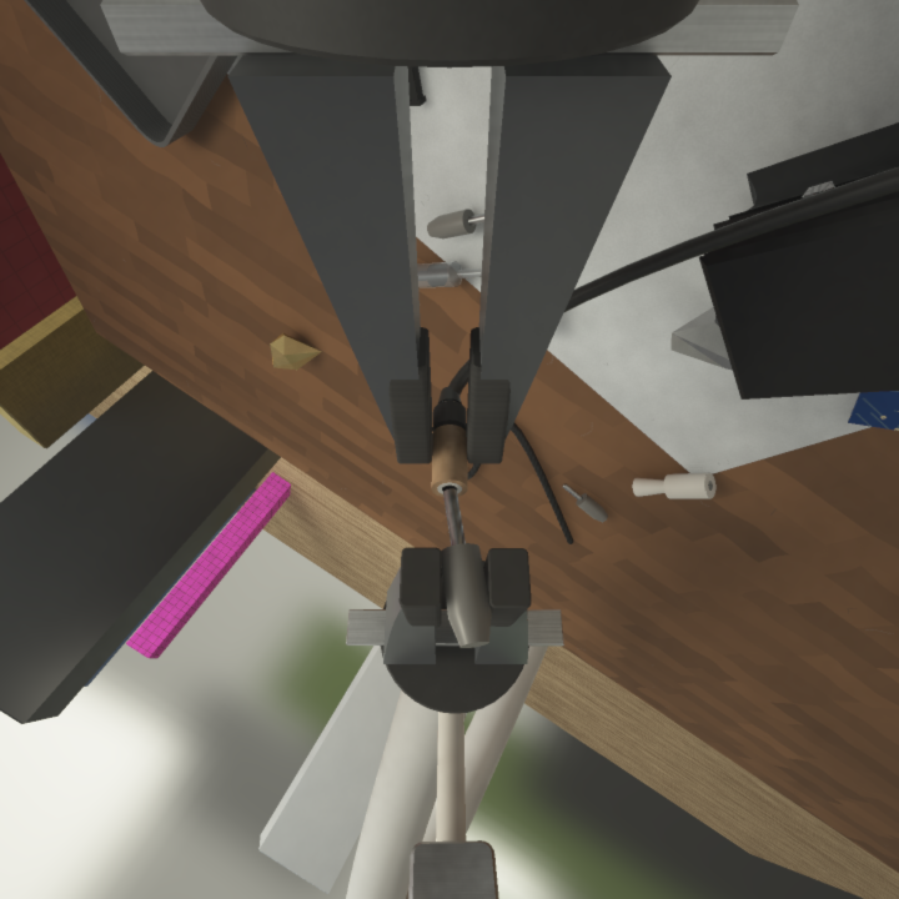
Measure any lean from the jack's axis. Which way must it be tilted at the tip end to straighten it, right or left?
right

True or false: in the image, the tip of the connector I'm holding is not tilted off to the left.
False

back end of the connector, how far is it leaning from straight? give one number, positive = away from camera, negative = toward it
+4.3°

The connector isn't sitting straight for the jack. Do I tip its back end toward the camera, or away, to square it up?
Toward

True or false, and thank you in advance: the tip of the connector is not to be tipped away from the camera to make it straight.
False
